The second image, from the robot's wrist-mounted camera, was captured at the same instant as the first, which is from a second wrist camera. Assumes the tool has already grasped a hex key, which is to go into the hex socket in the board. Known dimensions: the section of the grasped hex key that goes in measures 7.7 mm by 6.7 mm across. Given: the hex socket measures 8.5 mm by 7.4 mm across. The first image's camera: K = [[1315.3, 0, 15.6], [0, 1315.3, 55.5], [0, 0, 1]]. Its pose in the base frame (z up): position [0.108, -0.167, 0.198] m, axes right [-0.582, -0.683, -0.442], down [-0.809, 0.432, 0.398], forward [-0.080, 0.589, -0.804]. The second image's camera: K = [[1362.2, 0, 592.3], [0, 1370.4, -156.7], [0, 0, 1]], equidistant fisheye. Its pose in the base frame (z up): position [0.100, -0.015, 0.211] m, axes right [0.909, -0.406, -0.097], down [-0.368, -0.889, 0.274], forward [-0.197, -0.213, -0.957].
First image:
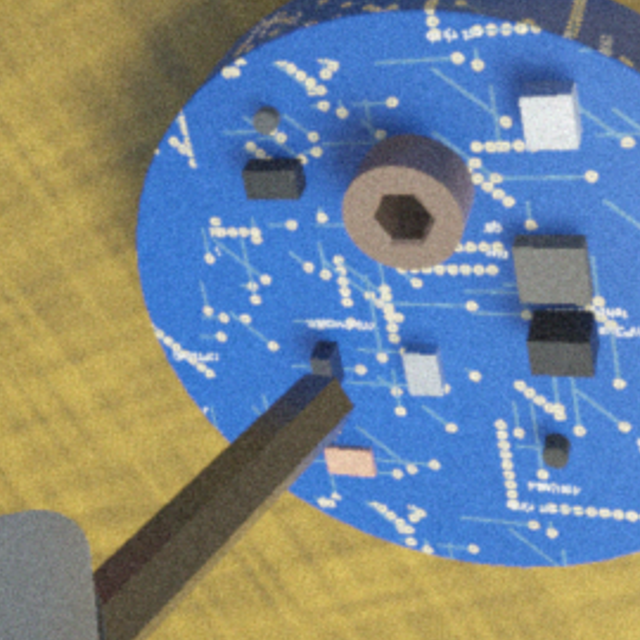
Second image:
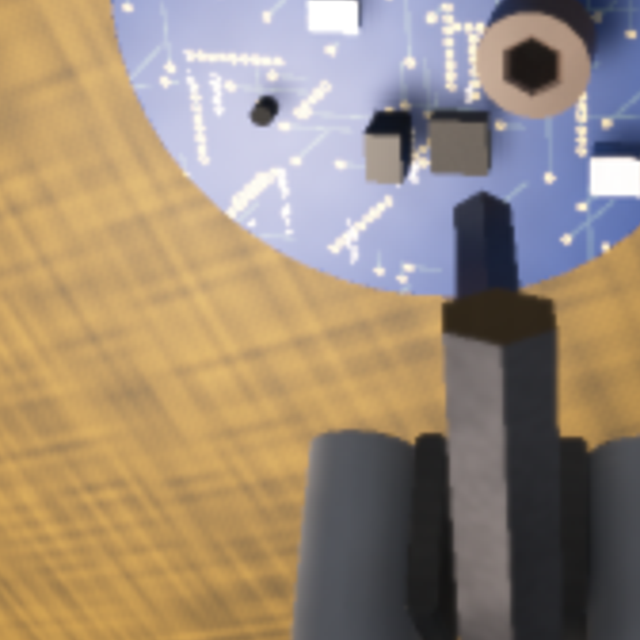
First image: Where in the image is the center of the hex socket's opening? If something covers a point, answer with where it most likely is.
(401, 219)
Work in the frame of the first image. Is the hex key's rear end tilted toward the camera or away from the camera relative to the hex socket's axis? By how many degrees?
Toward, 6.2°
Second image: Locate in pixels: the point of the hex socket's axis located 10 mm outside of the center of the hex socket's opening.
(522, 96)
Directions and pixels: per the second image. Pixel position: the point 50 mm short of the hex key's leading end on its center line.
(496, 447)
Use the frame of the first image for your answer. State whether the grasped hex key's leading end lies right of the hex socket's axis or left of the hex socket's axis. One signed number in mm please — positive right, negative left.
0
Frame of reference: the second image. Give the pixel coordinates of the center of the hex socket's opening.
(532, 66)
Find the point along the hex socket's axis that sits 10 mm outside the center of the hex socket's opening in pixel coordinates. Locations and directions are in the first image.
(386, 255)
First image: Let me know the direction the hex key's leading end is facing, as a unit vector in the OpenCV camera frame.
[0.60, -0.22, 0.77]
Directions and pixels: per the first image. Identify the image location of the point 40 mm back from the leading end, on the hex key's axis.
(148, 577)
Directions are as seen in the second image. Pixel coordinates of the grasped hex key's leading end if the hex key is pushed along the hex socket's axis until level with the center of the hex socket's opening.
(532, 66)
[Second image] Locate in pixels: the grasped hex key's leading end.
(482, 218)
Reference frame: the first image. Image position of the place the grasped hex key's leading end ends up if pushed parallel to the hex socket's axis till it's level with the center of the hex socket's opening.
(400, 219)
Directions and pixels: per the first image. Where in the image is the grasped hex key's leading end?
(325, 400)
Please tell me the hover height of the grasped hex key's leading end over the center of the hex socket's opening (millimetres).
43 mm
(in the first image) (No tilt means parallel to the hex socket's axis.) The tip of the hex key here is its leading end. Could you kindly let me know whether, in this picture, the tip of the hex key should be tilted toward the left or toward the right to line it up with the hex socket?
The tip should be tilted toward the left.
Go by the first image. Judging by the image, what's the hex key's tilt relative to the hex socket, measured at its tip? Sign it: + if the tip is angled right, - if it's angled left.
12.4°
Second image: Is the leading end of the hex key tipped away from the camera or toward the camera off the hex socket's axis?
Away
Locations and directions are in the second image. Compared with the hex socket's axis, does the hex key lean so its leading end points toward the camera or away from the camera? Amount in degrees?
Away, 11.2°
